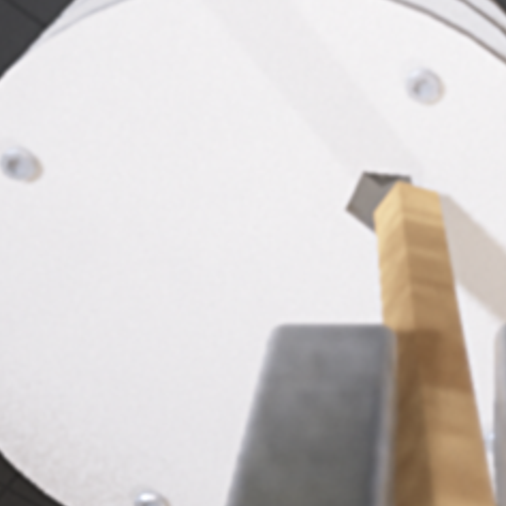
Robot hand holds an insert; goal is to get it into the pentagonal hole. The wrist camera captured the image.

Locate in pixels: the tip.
(409, 209)

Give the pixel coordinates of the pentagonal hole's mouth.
(383, 202)

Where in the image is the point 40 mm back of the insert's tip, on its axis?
(437, 424)

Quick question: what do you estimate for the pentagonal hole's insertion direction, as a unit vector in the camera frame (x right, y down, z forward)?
[-0.03, -0.38, 0.92]

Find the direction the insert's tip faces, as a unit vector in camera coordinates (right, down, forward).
[-0.09, -0.39, 0.92]

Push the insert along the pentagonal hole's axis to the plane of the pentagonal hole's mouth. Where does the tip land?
(409, 202)

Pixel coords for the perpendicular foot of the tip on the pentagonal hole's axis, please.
(383, 210)

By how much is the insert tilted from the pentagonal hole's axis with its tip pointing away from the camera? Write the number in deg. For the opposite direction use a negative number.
0

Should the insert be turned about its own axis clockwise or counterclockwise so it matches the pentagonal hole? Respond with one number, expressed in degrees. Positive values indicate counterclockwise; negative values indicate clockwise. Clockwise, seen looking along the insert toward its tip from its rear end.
11

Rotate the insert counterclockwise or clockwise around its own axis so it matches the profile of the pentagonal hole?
counterclockwise

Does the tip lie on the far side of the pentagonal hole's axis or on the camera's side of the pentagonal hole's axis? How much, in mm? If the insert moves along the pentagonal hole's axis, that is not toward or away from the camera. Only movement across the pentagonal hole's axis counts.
camera's side, 0.1 mm

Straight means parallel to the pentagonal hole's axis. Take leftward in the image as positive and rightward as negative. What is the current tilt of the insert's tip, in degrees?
3°

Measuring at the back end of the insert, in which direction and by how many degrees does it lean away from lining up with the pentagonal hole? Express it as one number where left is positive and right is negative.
-3°

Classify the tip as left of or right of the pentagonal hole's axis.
right
